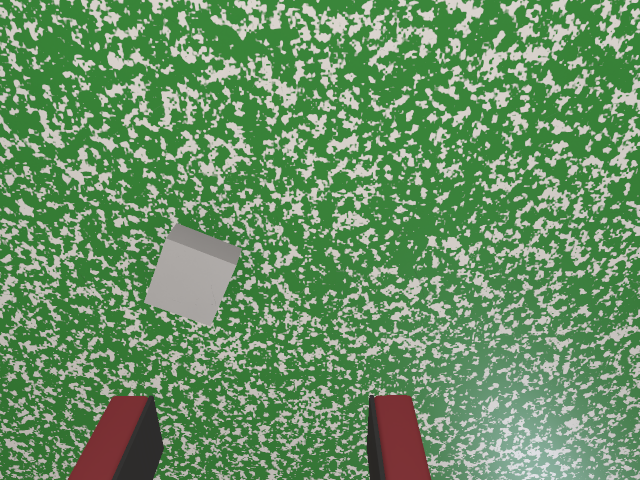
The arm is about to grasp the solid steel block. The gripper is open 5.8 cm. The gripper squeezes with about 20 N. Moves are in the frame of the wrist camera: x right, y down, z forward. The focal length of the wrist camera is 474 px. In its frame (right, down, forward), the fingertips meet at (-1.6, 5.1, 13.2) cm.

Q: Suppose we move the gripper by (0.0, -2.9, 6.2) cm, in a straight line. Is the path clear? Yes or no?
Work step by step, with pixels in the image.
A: Path of the gripper's tip: (263, 422) to (281, 292)
Height above the table: 10.7 cm to 3.8 cm
Nothing is in the way.
Answer: Yes
